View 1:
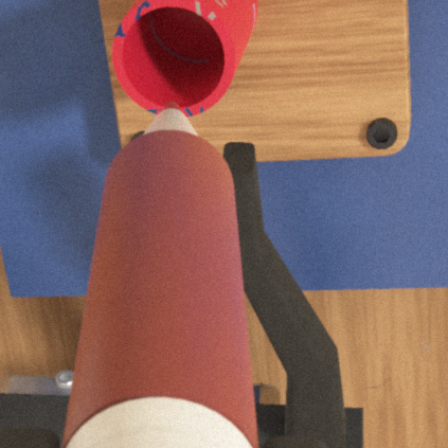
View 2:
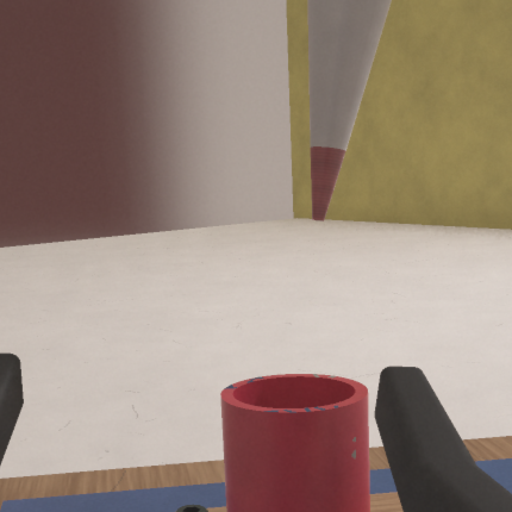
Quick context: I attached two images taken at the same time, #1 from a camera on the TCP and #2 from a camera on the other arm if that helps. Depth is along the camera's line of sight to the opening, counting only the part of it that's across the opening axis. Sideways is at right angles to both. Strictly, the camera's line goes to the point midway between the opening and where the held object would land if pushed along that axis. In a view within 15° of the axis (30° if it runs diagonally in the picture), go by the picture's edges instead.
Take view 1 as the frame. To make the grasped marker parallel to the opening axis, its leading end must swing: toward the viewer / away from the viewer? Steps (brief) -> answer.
Leading end at (171, 106)
50 mm back along its center line: (168, 210)
If it were straight, that would be at (102, 243)
The difference has a component of 55.4 px toward the viewer
At about 6.54 px/mm, that's 55.4 / 6.54 = 8.5 mm
Its rear end leans asin(8.5 / 50) = 10° that way, so its leading end points away from the viewer
So: toward

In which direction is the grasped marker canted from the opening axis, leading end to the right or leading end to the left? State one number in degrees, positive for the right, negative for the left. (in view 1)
-7

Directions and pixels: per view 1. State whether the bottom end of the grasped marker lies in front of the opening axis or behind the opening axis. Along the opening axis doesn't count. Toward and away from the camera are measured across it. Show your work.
View 1: leading end at (171, 106), opening at (173, 58)
View 2: leading end at (318, 220), opening at (293, 391)
Let g be the gap along the axis, d the offset away from view 1's camera, and s the offset to the right in view 1
s ≈ 3.6 mm
In view 1 it looks 6.8 mm out along the axis: 0.38 g + 0.93 d - 0.02 s = 6.8
In view 2 it looks 25.9 mm out along the axis: 0.96 g - 0.24 d - 0.1 s = 25.9
Solving: g = 26.5 mm, d = -3.4 mm
So: in front
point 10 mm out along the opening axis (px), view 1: (162, 77)
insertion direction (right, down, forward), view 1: [0.22, -0.55, 0.80]
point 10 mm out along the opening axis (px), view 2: (291, 329)
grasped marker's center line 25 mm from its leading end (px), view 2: (341, 53)
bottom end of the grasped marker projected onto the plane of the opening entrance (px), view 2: (322, 387)
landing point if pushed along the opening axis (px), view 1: (198, 52)
